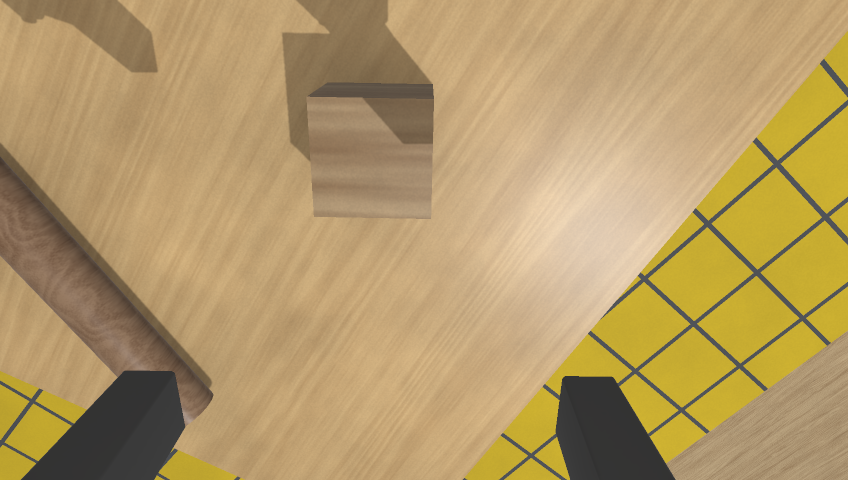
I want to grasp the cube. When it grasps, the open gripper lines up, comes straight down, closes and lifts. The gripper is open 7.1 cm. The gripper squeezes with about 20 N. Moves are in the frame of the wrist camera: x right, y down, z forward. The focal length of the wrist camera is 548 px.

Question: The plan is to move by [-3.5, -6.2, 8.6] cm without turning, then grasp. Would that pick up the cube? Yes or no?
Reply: No

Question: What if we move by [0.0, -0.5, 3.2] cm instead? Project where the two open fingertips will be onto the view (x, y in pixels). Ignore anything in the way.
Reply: [238, 342] and [526, 346]

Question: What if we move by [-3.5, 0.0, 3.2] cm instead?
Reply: [96, 362] and [385, 366]

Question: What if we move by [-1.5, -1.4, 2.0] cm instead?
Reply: [152, 310] and [470, 314]

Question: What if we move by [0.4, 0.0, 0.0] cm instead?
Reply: [200, 400] and [578, 405]

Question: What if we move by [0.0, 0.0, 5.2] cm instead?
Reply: [261, 347] and [513, 350]
